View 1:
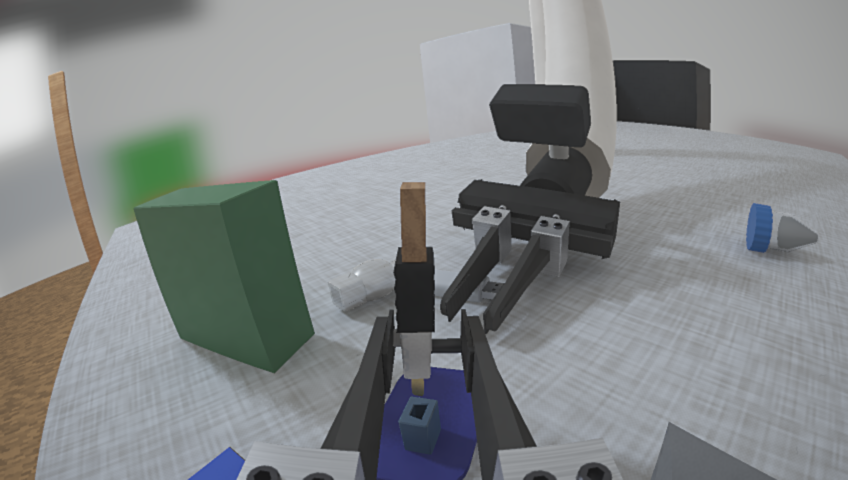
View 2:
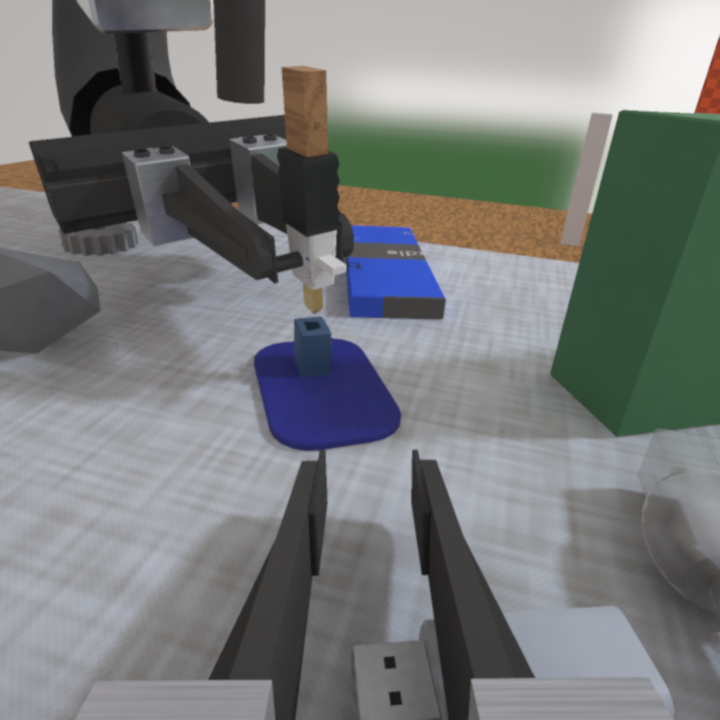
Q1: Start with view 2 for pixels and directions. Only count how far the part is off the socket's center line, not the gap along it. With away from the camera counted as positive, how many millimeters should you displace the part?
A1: 2 mm
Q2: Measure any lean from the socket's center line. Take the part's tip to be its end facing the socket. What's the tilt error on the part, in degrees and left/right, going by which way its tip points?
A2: 3° right
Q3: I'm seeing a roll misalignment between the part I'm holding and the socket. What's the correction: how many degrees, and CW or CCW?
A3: 17° CW
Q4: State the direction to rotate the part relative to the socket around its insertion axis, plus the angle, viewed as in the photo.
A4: clockwise, 17°
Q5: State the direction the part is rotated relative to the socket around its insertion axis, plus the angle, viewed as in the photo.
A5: counterclockwise, 17°
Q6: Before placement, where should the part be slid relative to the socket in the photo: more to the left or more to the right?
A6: It should be slid more to the left.
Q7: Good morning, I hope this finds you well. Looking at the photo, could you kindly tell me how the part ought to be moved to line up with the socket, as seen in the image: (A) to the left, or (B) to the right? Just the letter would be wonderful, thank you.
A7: A
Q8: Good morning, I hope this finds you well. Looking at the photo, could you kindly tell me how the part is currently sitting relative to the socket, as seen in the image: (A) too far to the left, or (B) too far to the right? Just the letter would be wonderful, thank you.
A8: B
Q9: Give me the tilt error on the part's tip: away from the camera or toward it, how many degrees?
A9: Away from the camera, 6°
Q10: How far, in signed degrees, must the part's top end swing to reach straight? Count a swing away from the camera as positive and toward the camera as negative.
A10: +6°
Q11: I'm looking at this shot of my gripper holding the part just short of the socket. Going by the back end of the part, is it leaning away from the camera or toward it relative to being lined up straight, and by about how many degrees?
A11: Toward the camera, 6°
